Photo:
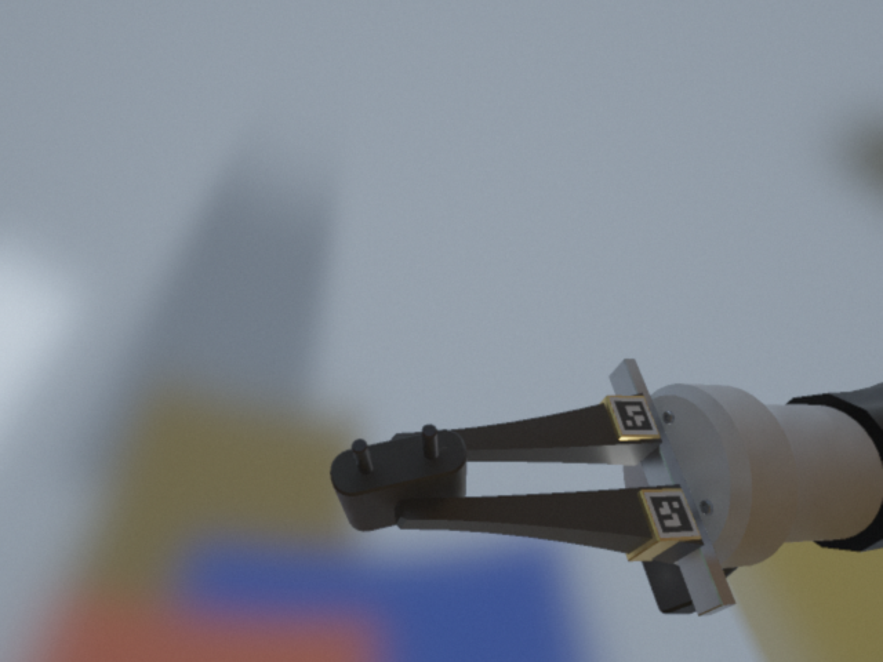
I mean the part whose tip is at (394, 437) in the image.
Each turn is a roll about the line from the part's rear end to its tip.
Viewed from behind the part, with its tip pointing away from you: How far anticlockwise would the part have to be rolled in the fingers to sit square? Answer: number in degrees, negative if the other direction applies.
4
